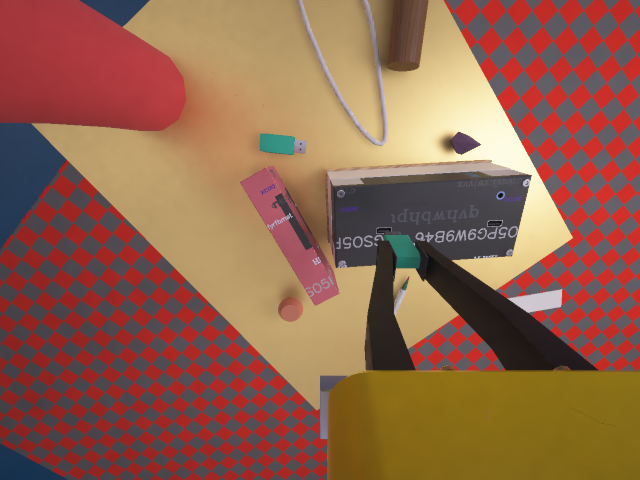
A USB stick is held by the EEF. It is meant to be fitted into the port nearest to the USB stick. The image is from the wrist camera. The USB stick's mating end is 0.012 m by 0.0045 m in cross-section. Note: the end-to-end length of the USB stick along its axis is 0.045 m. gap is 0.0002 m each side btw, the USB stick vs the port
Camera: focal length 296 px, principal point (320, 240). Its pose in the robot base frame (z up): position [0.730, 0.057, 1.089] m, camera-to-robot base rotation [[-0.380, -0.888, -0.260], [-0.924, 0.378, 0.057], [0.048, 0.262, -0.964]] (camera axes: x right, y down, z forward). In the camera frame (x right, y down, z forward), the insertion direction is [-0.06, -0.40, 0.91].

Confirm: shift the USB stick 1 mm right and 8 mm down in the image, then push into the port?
Not yet. Tilt the USB stick's rear end 4° right, pivoting on its leading end. Twist it 3° counterclockwise, as seen from its rear end. Then make that move, and guide it straight in.
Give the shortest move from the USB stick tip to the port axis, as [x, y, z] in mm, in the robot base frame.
[-8.3, 1.7, -1.3]
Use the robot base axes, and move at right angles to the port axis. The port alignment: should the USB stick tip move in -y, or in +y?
+y
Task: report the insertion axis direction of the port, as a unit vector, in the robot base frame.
[0.14, -0.05, -0.99]
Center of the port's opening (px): (383, 230)
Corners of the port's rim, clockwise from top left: (376, 228), (391, 227), (390, 232), (376, 233)
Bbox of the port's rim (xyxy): [376, 227, 391, 233]
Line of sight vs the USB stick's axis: 27°
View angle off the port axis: 27°
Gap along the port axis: 28 mm
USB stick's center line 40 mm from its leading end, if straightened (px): (409, 258)
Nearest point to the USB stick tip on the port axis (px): (392, 243)
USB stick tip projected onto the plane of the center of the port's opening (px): (382, 221)
